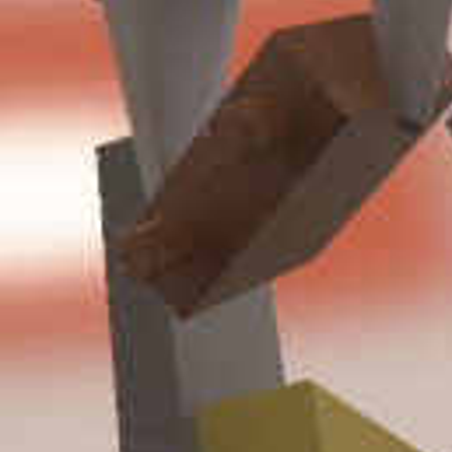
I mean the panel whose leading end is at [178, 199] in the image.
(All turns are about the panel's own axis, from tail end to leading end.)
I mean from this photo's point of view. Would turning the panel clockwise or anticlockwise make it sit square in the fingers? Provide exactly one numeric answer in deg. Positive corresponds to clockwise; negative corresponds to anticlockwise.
+18
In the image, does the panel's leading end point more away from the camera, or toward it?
Toward
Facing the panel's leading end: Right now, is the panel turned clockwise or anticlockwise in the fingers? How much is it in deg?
Anticlockwise, 18 degrees
